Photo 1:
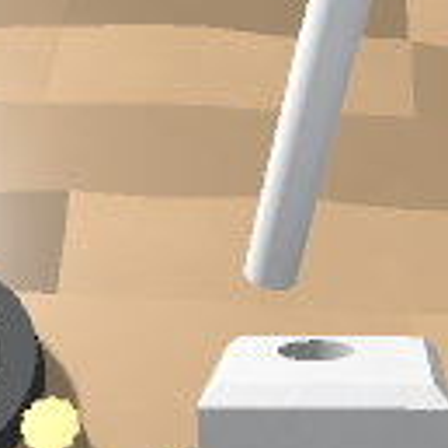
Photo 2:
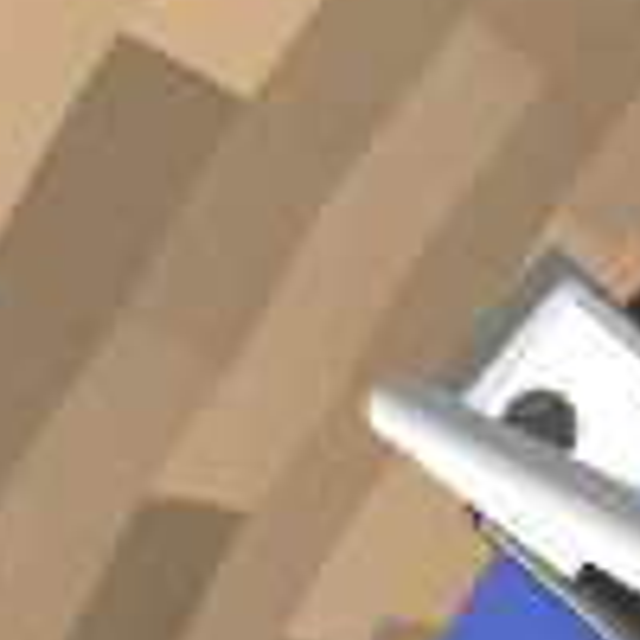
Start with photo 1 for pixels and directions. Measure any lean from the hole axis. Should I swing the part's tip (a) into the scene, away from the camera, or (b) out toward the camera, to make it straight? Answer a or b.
b
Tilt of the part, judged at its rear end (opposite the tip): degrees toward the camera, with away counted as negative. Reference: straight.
17°
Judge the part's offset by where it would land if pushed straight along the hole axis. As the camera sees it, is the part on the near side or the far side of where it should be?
the far side
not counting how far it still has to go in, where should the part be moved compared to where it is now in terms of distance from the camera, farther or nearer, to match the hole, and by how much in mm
nearer, 17.1 mm
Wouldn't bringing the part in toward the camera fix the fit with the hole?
Yes
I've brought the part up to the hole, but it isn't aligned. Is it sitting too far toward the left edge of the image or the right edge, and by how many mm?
The left edge, 6.2 mm
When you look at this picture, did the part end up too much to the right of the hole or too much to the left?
left
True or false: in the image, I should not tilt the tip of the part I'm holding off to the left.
True
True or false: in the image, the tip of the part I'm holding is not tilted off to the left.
False
